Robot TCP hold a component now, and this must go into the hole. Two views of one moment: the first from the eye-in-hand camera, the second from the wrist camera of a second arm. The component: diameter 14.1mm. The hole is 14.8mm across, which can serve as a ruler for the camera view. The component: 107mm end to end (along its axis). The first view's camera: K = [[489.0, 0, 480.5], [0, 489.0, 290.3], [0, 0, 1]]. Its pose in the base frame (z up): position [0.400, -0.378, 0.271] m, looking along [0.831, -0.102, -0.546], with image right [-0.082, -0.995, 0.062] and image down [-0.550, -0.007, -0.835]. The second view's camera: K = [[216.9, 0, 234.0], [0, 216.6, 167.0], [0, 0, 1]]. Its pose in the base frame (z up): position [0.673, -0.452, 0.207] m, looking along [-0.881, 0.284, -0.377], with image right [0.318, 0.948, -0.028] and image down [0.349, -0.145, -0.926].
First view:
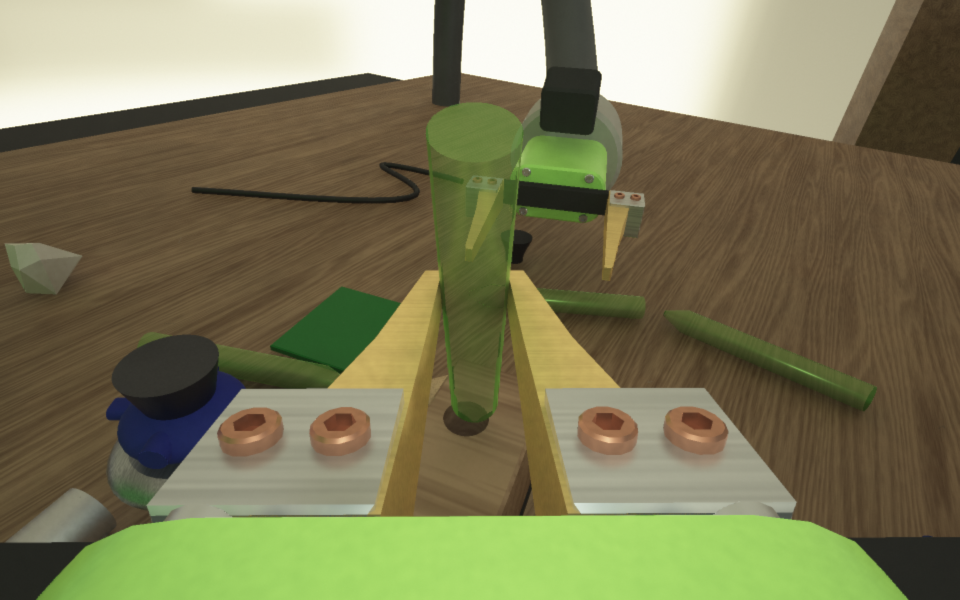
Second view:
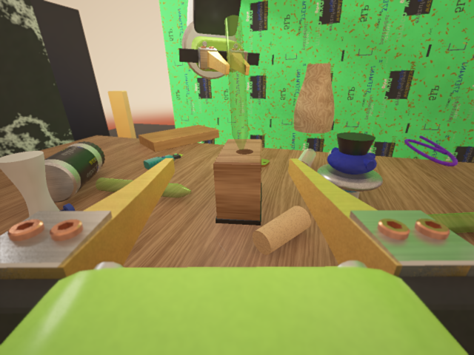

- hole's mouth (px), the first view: (466, 418)
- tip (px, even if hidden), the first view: (474, 416)
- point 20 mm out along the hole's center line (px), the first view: (469, 372)
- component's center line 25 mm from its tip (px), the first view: (474, 381)
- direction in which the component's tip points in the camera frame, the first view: [-0.01, 0.59, 0.81]
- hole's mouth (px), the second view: (244, 151)
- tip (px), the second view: (241, 149)
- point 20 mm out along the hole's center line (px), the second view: (244, 128)
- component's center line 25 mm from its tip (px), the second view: (239, 119)
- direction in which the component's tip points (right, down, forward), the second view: [0.06, 1.00, 0.03]
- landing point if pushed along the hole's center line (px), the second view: (241, 151)
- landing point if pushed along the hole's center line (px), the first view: (474, 420)
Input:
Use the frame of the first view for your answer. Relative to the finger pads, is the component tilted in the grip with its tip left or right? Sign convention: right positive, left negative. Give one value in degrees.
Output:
0
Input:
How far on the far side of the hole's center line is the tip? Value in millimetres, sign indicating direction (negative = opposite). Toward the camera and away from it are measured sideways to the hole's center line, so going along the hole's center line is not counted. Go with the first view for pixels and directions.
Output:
-0.6
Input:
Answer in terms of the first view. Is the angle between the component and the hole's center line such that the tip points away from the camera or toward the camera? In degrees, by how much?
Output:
away, 21 degrees
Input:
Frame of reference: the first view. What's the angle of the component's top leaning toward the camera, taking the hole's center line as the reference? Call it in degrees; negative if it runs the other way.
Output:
21
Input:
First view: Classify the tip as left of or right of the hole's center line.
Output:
right
